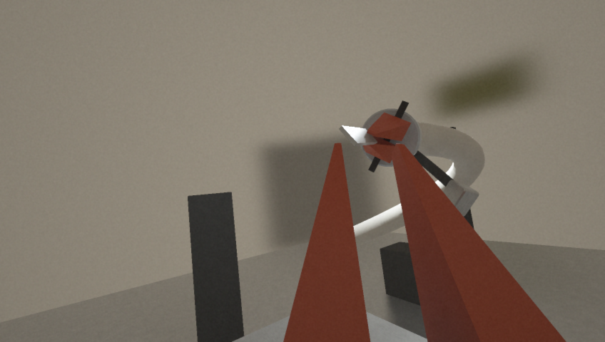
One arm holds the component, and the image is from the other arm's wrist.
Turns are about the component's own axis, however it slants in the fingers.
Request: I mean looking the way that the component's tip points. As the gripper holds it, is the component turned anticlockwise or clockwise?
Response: anticlockwise
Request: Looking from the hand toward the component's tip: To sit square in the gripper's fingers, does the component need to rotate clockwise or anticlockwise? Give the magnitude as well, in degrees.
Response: 22° clockwise
